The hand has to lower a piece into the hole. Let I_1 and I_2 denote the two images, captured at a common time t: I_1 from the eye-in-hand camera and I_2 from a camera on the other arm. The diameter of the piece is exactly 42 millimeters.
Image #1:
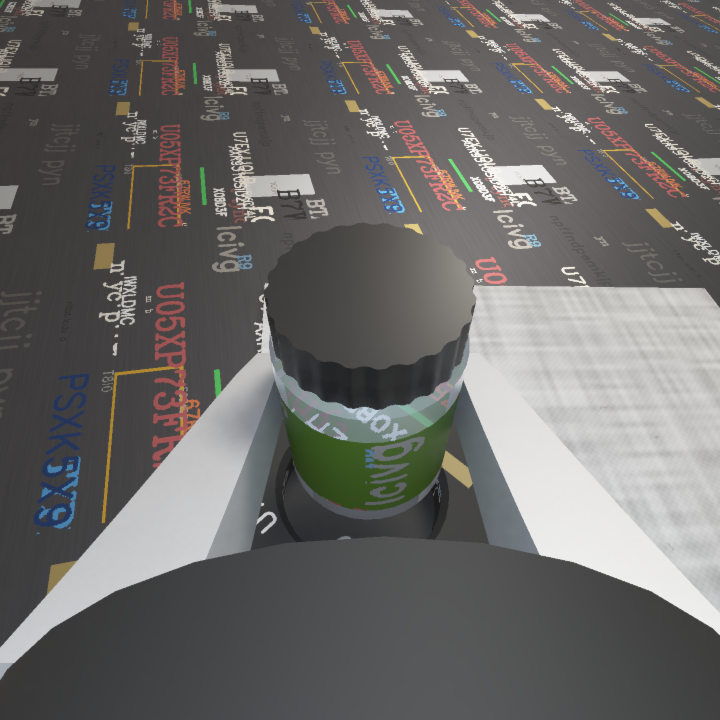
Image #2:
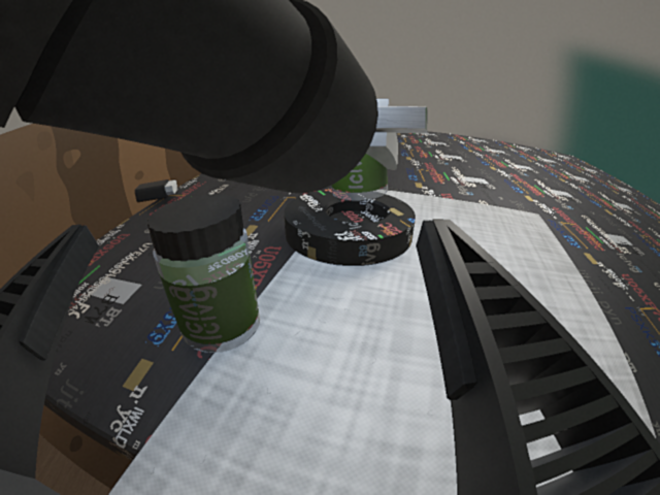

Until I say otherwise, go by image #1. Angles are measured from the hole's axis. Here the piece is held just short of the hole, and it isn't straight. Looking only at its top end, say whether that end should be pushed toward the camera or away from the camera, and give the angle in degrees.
Away from the camera, 3°
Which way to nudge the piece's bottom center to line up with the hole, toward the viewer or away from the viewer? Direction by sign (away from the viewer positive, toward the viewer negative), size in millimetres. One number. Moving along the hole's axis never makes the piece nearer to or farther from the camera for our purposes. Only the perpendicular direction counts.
-5
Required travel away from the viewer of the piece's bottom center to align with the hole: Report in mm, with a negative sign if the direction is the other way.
-5
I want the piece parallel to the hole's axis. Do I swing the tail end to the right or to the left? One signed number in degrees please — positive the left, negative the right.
-5
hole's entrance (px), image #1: (363, 484)
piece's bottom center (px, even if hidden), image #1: (367, 450)
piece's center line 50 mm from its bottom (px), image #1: (369, 331)
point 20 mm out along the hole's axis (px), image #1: (370, 448)
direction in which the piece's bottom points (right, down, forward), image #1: [0.00, 0.63, 0.77]
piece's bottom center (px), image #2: (360, 193)
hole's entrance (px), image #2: (357, 208)
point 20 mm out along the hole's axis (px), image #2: (358, 183)
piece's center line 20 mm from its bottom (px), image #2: (358, 167)
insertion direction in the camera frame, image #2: [0.00, 0.87, 0.49]
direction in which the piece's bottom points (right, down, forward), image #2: [0.09, 0.87, 0.48]
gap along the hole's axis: 11 mm
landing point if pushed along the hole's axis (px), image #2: (359, 206)
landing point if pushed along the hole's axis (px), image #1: (363, 469)
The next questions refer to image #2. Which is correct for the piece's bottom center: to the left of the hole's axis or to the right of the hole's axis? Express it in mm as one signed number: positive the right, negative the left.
2
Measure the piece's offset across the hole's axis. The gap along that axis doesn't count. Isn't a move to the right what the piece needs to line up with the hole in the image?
No
